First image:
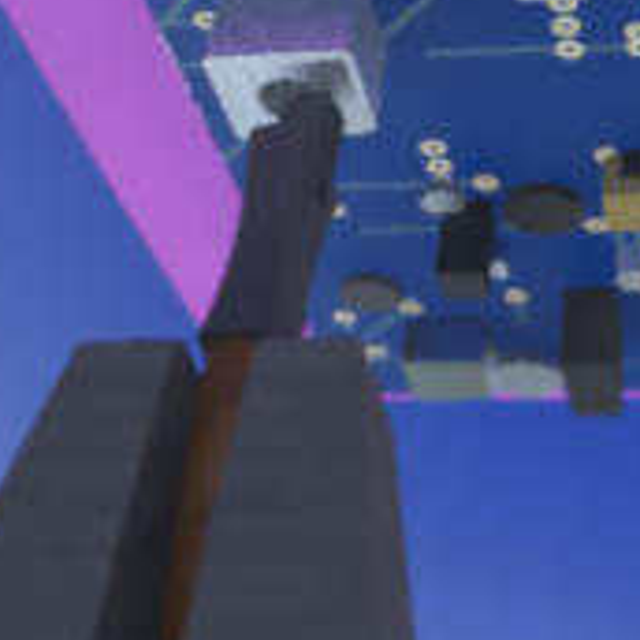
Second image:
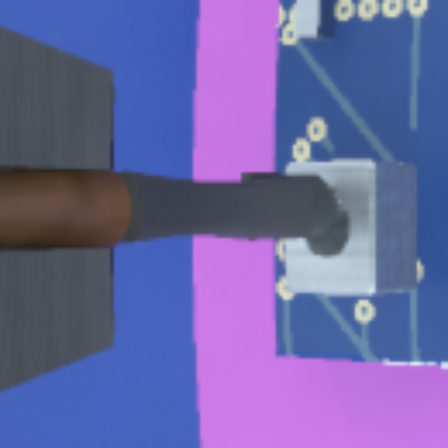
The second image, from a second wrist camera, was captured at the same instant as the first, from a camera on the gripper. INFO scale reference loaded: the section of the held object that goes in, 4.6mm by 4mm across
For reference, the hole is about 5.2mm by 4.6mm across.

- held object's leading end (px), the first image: (311, 106)
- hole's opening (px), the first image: (289, 100)
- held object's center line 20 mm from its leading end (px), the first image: (255, 342)
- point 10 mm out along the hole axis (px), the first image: (268, 224)
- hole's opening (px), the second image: (325, 227)
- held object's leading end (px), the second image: (326, 208)
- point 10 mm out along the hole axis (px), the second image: (248, 228)
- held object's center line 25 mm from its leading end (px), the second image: (70, 208)
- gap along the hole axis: 0.3 mm
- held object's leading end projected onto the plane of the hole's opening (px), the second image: (329, 208)
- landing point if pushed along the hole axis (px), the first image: (311, 102)
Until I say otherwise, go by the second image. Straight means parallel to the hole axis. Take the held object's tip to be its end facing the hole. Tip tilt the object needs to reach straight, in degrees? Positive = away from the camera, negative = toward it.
+8.7°
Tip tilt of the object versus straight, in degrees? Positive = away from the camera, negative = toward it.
-8.7°
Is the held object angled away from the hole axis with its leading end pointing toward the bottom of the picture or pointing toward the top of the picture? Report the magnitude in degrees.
up, 0.3°
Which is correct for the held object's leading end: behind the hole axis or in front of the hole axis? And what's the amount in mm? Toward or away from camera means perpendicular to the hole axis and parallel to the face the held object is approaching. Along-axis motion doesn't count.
in front, 0.3 mm
